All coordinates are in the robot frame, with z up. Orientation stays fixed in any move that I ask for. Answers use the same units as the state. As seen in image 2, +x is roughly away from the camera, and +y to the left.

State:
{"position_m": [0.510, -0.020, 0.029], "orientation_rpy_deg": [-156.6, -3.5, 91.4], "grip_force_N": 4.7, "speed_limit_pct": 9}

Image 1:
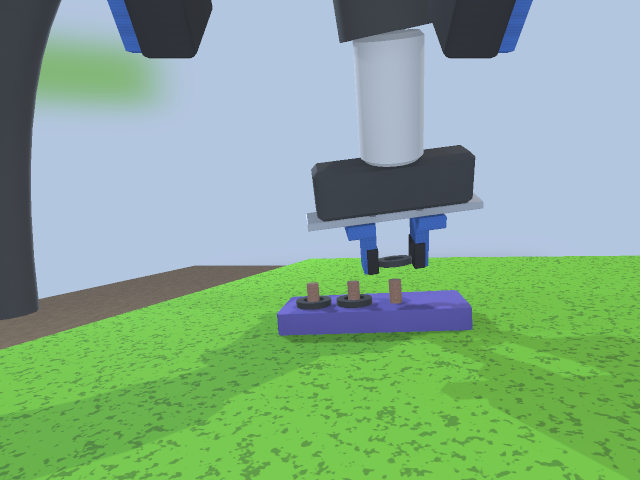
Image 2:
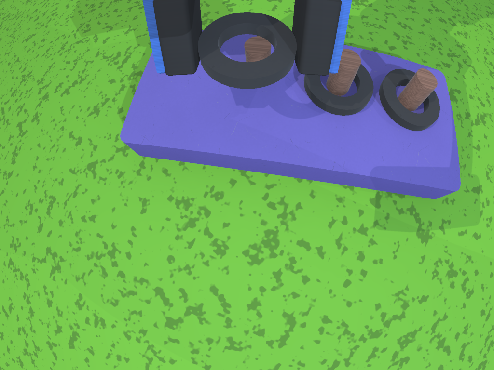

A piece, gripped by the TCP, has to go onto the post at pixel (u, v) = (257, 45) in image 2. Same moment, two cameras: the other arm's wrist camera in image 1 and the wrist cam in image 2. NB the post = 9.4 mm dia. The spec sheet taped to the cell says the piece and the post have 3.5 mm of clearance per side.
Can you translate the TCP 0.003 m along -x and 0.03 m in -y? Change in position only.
[-0.003, -0.030, 0.000]
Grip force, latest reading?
4.7 N
